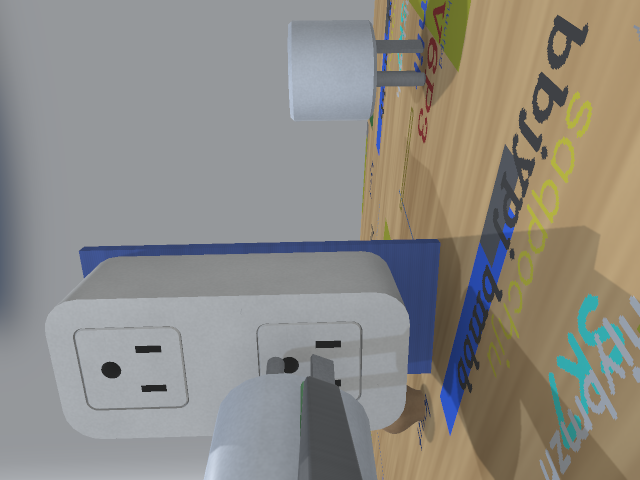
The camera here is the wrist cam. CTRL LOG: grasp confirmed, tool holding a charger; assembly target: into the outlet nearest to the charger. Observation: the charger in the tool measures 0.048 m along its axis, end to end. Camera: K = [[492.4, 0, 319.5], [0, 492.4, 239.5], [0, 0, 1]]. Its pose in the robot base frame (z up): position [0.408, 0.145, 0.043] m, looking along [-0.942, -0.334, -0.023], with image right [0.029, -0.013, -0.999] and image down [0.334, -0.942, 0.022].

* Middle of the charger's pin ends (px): (295, 368)
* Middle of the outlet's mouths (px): (310, 364)
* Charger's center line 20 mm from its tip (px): (293, 426)
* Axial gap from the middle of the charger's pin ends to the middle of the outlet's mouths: 1.4 mm
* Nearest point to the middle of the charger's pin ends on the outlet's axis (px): (310, 367)

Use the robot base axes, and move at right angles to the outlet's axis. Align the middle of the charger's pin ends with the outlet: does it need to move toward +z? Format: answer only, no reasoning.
No

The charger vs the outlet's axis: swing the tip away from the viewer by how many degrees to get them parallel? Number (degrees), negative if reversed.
8

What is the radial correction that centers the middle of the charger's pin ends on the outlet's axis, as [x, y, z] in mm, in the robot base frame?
[0.0, 0.3, -4.1]

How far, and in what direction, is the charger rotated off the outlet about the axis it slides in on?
25 degrees clockwise

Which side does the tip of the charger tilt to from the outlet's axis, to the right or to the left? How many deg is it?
0°

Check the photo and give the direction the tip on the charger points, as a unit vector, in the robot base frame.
[-0.99, 0.14, -0.01]
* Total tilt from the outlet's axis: 8°
